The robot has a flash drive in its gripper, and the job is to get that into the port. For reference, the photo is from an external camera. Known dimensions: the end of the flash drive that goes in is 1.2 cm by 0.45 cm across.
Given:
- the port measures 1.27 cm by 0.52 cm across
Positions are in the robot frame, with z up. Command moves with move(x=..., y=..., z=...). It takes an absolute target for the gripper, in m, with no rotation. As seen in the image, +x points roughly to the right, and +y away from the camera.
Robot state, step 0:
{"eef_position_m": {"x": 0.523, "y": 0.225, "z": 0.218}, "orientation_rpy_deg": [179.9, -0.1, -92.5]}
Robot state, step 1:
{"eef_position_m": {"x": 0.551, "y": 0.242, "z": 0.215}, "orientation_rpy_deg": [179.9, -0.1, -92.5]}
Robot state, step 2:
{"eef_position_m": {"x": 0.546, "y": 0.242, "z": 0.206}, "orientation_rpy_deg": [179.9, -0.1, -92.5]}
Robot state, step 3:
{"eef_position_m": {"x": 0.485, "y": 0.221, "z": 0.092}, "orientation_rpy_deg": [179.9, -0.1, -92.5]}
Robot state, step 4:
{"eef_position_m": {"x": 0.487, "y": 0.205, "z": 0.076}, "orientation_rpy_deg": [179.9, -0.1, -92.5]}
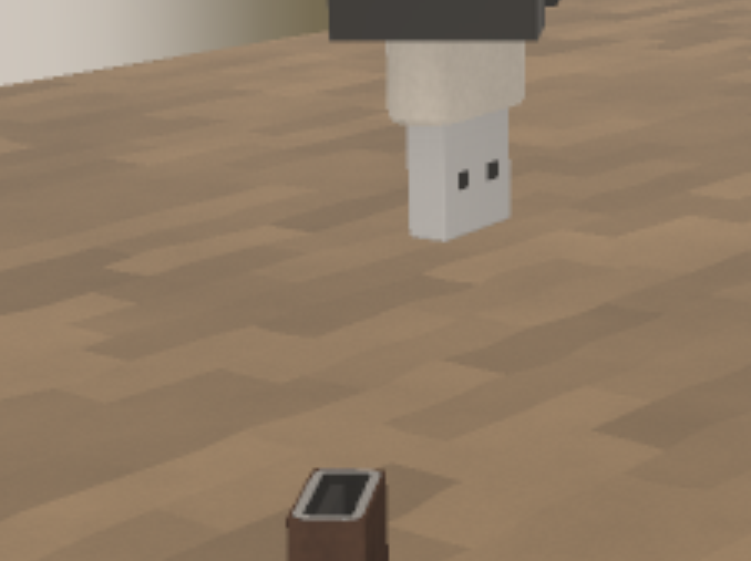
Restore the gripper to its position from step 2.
move(x=0.546, y=0.242, z=0.206)

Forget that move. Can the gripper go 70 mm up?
move(x=0.487, y=0.205, z=0.146)

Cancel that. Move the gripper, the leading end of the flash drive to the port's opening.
move(x=0.474, y=0.200, z=0.049)

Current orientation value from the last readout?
[179.9, -0.1, -92.5]
